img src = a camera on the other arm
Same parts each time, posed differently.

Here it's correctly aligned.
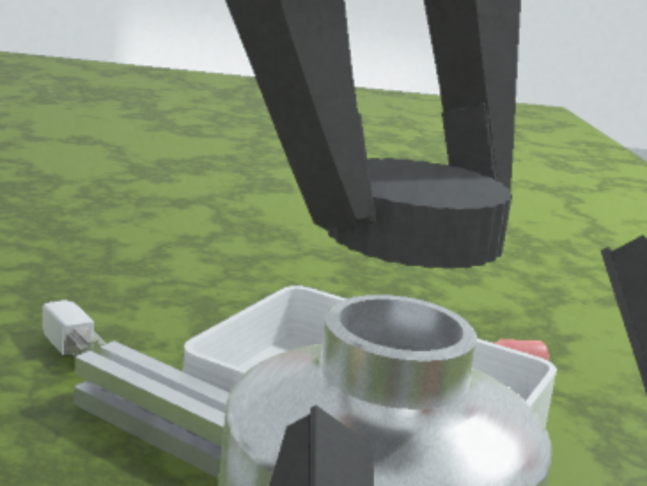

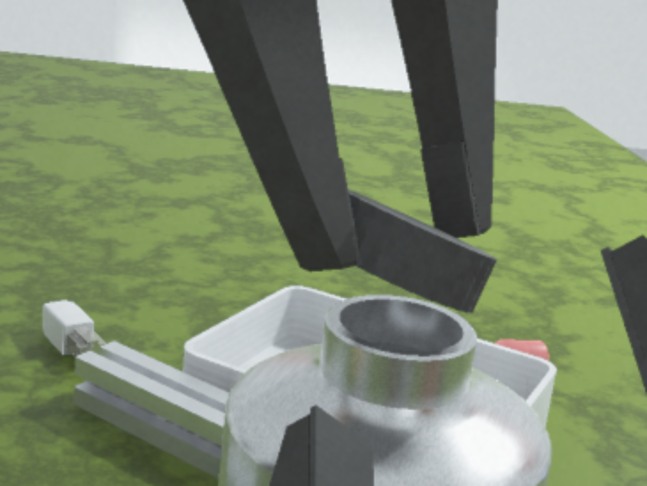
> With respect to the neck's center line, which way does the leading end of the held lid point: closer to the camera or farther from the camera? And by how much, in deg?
14.5 deg closer
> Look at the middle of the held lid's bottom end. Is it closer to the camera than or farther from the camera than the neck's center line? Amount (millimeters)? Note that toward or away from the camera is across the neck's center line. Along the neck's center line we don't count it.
2.0 mm closer
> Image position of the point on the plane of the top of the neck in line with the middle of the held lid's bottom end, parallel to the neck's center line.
(384, 324)

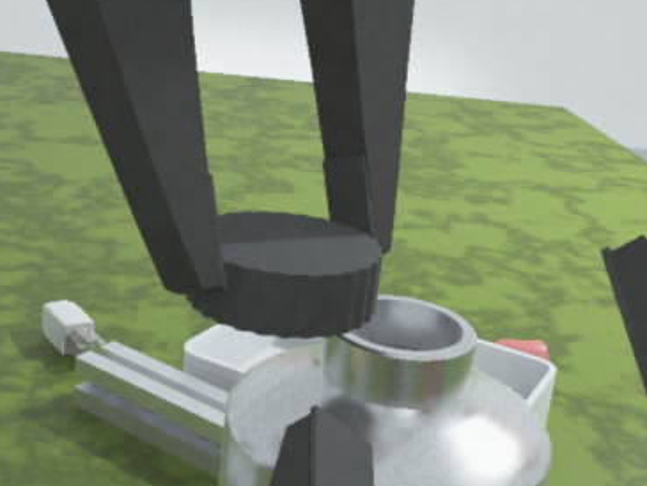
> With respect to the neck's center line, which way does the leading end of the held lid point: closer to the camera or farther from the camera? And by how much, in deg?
0.3 deg closer
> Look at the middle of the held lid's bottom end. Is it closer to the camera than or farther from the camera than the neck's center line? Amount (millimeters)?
19.2 mm closer
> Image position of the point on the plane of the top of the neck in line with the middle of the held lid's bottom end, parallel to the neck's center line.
(276, 340)

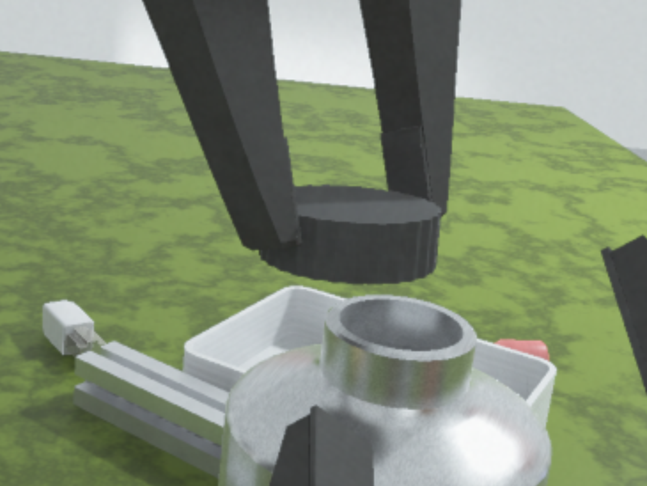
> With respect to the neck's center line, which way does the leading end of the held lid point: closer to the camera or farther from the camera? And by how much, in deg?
4.2 deg closer
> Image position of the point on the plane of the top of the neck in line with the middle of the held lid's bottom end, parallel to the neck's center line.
(340, 317)

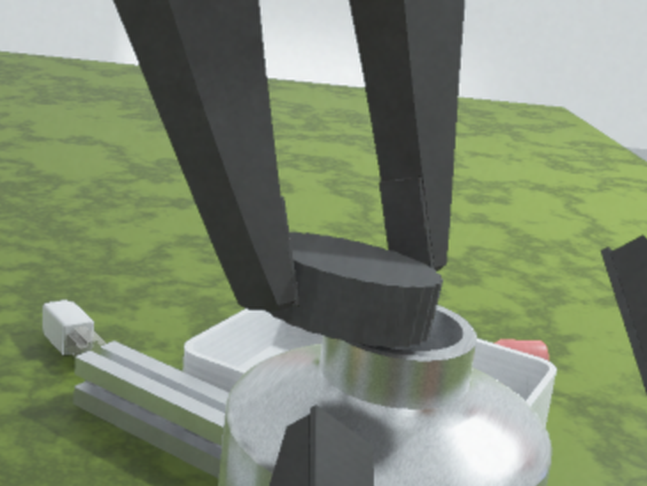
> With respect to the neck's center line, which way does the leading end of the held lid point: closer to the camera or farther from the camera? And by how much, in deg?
7.6 deg closer
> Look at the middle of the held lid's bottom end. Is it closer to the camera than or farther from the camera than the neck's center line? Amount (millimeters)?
9.5 mm closer
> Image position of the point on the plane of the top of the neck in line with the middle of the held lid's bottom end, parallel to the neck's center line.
(338, 330)

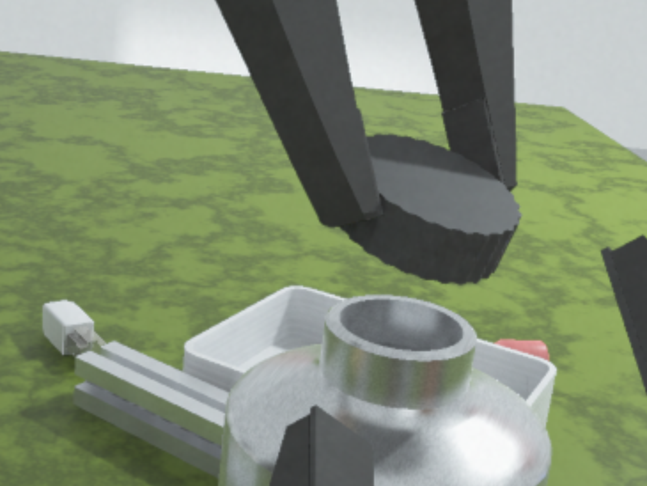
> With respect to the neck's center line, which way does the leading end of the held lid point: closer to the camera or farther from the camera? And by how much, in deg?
10.6 deg farther
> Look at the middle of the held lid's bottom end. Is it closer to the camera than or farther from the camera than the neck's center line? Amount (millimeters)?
0.1 mm closer
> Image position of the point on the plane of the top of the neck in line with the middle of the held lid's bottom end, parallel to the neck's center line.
(400, 323)

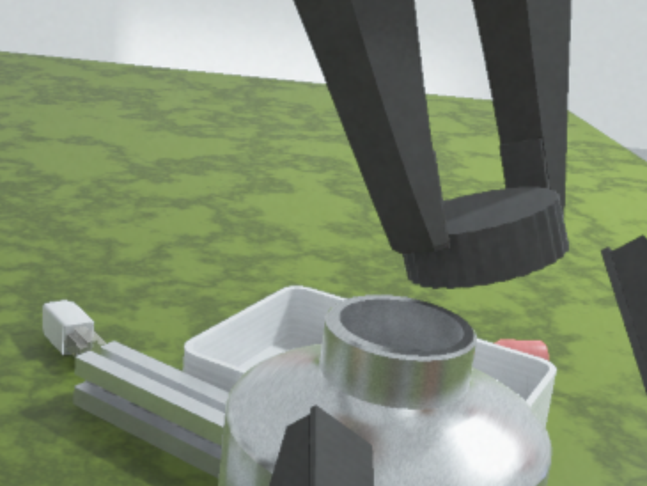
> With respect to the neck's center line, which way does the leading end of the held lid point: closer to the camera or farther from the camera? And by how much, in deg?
2.0 deg closer
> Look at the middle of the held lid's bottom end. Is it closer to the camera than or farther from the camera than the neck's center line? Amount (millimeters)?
23.8 mm farther
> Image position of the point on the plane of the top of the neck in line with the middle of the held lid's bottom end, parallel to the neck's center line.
(480, 301)

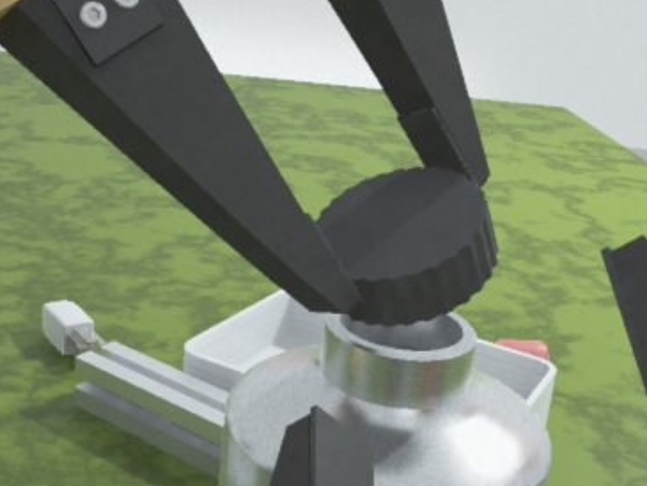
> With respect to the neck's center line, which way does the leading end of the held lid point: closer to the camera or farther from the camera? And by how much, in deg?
21.5 deg farther
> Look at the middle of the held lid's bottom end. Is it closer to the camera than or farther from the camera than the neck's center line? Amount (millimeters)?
0.1 mm closer
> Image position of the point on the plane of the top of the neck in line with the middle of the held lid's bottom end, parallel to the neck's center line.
(401, 323)
